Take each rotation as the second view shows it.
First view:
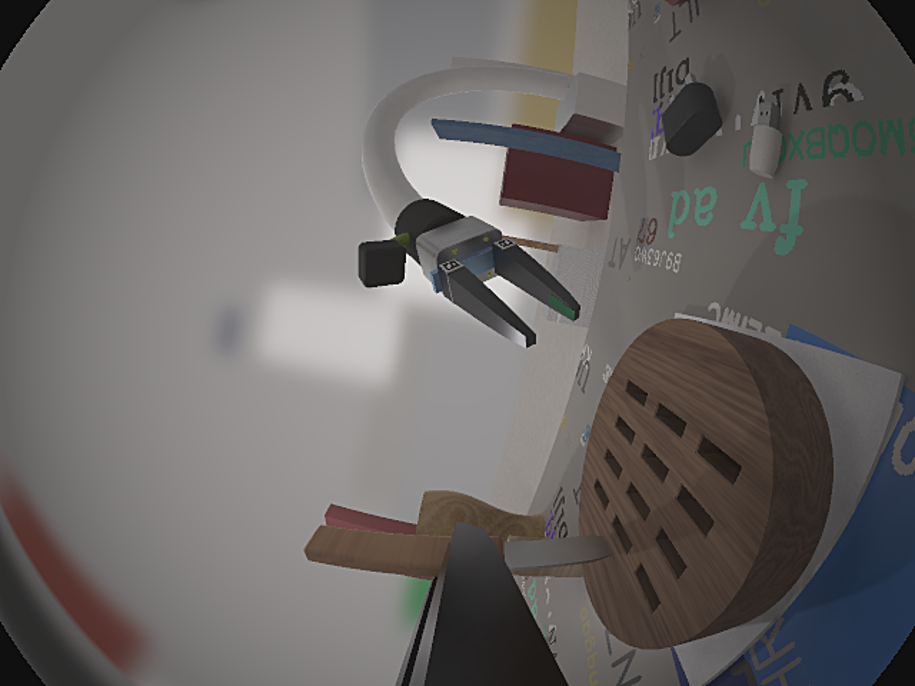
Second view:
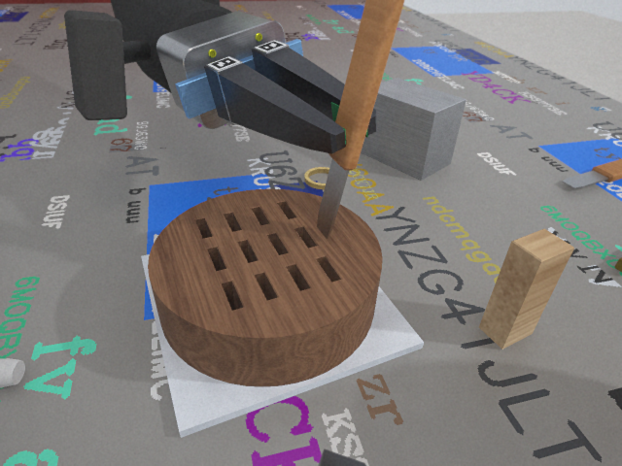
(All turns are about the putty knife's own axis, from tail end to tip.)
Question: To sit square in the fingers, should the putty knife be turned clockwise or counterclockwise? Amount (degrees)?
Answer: Counterclockwise, 11°

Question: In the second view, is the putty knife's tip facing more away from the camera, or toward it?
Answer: Away
